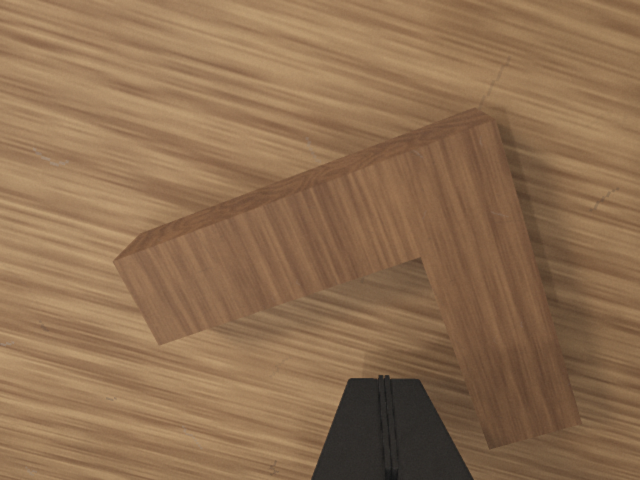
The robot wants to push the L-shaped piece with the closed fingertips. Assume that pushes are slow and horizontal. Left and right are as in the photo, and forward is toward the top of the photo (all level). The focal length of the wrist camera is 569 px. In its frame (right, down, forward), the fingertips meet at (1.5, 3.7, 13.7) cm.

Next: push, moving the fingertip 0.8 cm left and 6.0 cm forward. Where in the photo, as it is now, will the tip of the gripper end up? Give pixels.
(356, 144)

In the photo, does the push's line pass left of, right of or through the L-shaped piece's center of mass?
Left of it

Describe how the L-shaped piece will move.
It slides, and turns clockwise by about 20° (seen from above).
